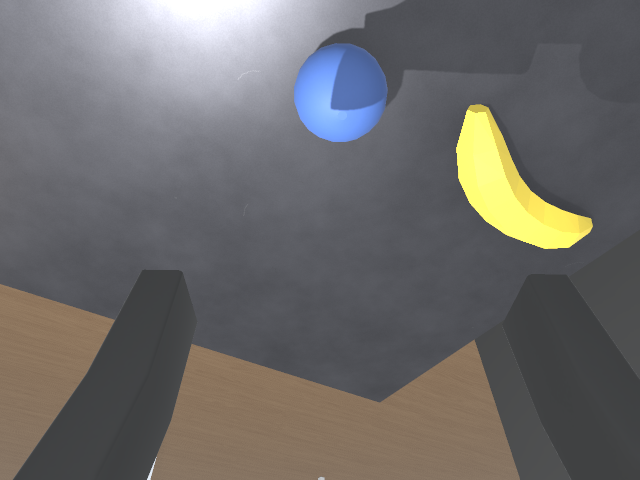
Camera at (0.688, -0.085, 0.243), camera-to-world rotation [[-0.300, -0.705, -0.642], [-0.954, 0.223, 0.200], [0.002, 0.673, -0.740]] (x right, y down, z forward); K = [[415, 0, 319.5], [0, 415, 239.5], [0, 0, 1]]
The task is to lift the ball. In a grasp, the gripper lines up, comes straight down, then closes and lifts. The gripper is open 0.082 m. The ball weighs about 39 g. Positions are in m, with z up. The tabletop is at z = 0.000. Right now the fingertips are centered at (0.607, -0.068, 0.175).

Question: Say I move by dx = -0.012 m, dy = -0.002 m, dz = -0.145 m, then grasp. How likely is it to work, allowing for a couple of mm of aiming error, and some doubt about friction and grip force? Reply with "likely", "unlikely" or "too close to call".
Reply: likely

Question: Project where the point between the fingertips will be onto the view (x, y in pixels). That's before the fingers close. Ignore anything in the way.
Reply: (345, 100)
